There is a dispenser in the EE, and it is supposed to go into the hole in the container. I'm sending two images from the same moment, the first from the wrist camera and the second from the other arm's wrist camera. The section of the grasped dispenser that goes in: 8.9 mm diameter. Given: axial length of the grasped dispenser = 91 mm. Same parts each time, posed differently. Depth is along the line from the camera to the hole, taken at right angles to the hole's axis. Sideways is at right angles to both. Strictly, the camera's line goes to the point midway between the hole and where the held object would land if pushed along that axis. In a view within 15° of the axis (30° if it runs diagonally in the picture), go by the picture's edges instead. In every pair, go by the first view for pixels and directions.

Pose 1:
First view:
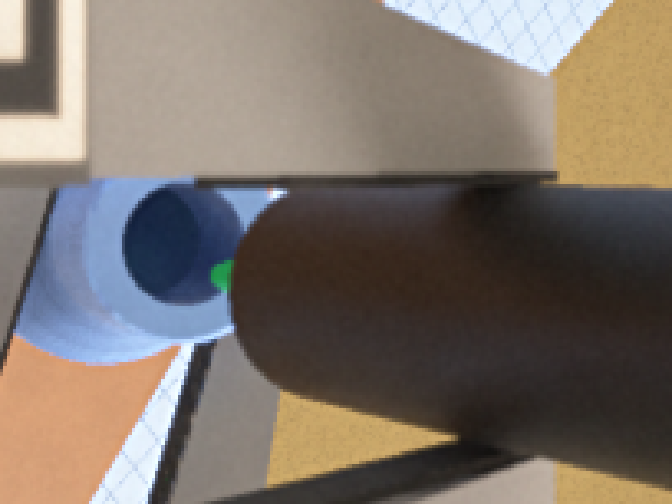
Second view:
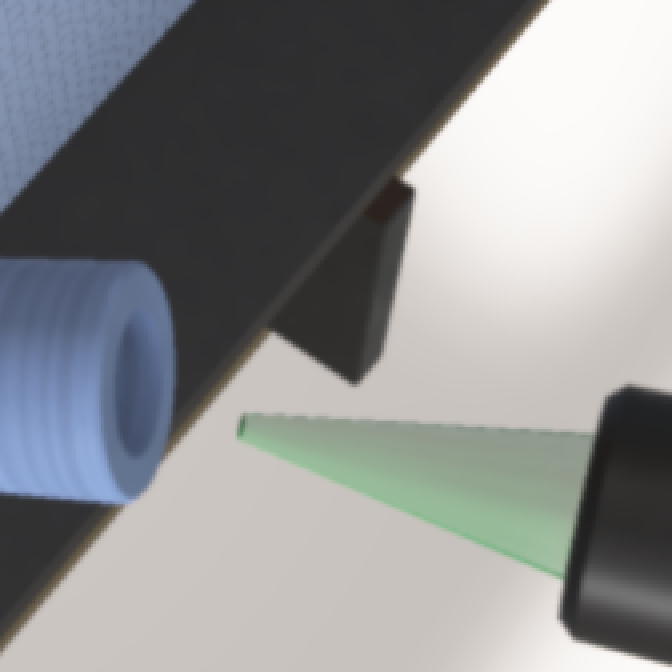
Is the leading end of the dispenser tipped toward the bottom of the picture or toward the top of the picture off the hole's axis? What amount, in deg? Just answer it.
up, 1.0 degrees

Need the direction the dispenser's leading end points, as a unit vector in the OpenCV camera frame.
[-0.48, 0.00, 0.88]

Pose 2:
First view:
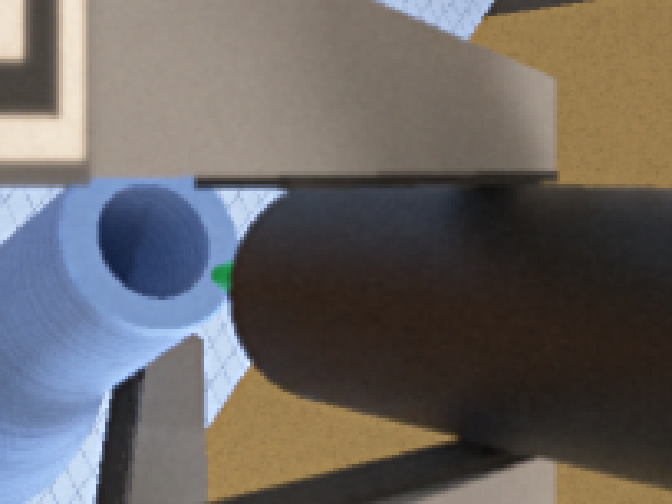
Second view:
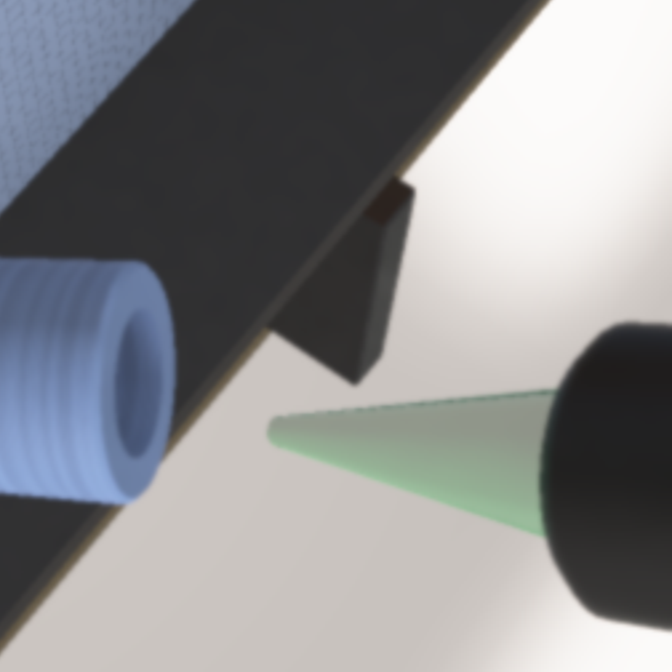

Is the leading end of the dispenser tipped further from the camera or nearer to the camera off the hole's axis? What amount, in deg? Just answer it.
further, 17.2 degrees

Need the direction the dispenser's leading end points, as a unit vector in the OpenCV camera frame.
[-0.48, 0.00, 0.88]

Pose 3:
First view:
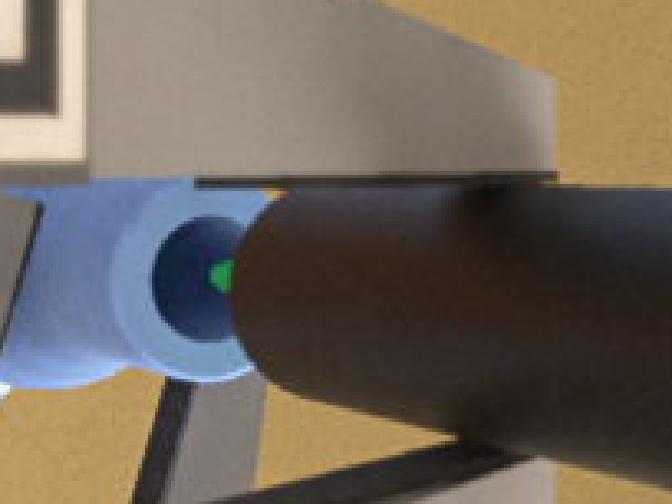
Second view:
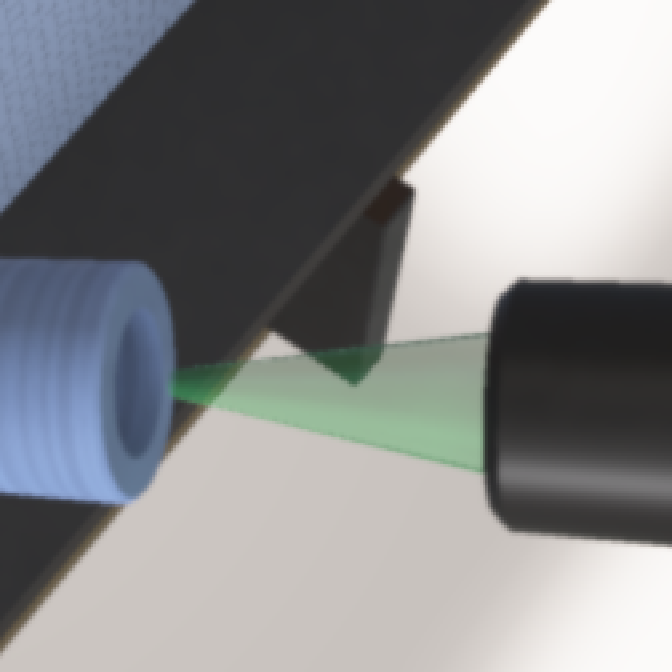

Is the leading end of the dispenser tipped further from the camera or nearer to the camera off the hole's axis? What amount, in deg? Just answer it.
0.0 degrees

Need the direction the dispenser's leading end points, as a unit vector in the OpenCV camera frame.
[-0.48, 0.00, 0.88]
